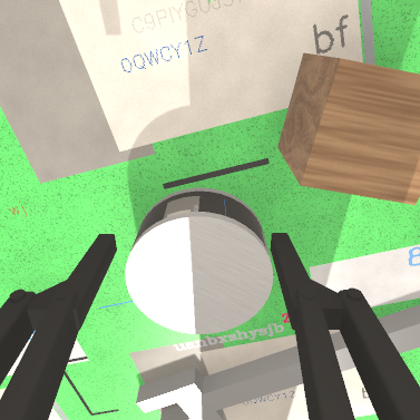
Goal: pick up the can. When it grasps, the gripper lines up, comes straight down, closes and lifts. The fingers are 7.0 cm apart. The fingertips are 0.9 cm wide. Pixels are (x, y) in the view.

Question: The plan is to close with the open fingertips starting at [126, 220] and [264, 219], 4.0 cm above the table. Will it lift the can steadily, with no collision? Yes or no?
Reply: No
